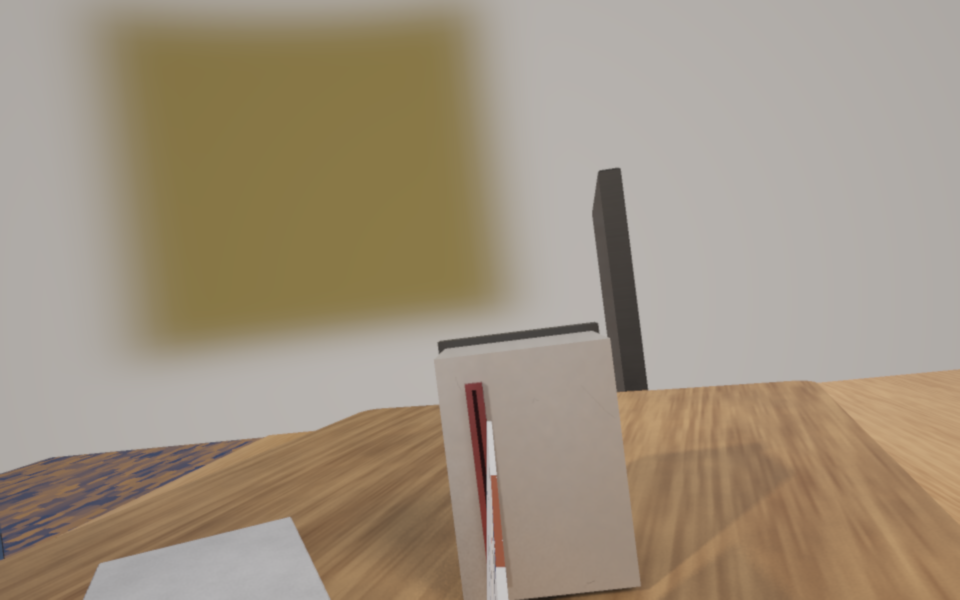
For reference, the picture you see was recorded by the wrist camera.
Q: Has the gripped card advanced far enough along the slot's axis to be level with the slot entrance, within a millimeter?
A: No

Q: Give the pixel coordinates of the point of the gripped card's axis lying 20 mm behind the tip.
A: (490, 591)

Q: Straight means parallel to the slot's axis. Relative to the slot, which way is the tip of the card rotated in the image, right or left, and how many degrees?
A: Left, 2 degrees

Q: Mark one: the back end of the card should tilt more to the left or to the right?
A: left

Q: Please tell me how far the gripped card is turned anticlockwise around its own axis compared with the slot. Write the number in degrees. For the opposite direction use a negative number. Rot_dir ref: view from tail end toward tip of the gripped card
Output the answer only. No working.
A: -7

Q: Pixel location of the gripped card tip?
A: (489, 548)

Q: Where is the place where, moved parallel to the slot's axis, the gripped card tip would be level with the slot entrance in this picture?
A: (492, 484)

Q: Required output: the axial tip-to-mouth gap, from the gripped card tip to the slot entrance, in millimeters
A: 46.1 mm

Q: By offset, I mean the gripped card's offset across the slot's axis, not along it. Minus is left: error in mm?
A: 2.0 mm

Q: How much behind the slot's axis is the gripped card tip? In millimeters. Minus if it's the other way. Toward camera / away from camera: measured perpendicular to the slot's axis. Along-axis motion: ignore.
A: -0.4

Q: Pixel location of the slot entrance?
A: (485, 484)

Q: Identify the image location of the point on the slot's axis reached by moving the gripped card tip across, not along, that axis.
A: (479, 549)
